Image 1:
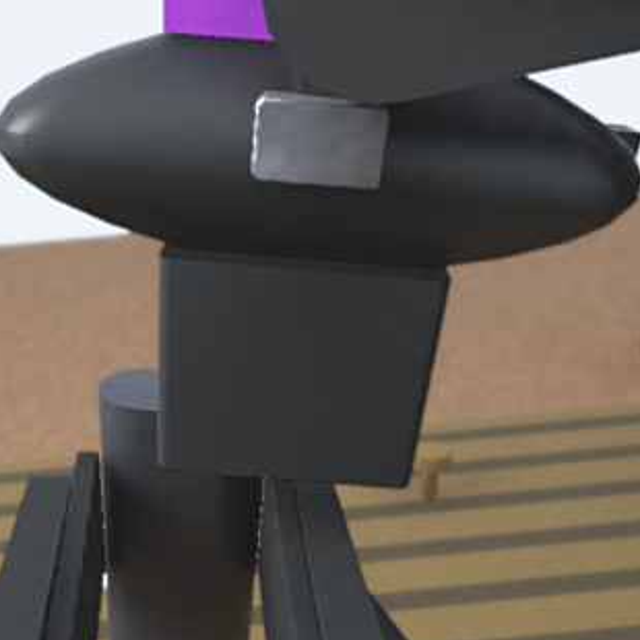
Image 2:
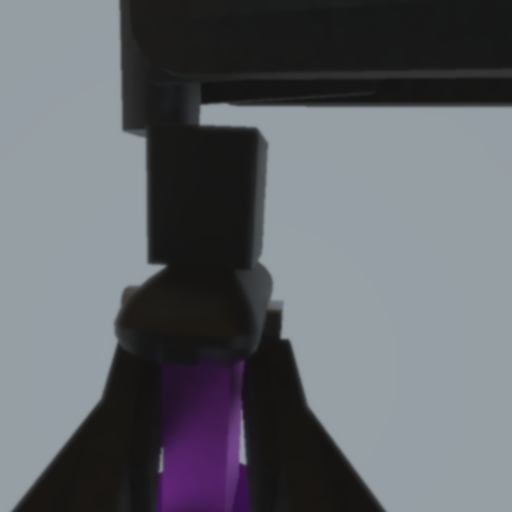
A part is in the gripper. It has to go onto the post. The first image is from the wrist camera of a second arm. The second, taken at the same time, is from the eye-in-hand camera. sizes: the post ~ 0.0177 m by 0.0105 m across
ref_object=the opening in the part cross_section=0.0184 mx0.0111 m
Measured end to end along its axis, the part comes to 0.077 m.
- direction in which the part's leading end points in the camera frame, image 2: [0.05, -0.95, -0.31]
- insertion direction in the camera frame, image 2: [0.05, -0.95, -0.31]

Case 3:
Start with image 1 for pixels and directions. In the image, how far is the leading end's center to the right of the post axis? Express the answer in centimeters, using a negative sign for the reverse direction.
1.0
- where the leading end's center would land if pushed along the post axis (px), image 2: (214, 131)
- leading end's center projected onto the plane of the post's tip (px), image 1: (284, 444)
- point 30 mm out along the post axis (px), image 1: (193, 48)

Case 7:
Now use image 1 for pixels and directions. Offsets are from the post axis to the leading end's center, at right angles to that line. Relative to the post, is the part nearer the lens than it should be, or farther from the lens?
Nearer
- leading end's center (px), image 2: (214, 133)
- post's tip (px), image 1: (185, 390)

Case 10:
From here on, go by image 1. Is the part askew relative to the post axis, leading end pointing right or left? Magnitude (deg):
0°
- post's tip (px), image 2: (162, 135)

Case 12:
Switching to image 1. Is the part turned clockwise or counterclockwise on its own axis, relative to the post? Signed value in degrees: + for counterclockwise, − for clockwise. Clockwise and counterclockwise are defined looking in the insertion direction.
-2

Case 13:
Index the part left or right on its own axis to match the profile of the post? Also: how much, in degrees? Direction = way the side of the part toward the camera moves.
right, 2°
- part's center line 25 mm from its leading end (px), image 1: (315, 144)
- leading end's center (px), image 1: (285, 442)

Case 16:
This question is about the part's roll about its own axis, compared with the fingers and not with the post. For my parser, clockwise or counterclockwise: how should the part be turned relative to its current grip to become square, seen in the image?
clockwise

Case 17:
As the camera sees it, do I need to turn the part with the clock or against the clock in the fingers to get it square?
with
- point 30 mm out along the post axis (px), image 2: (163, 315)

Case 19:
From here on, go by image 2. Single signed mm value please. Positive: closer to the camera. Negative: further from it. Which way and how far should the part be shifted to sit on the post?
-12

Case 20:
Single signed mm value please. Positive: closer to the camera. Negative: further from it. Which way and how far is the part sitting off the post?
12

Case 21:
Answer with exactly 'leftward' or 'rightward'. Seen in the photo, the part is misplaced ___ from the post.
rightward

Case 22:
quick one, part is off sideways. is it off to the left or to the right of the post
to the right
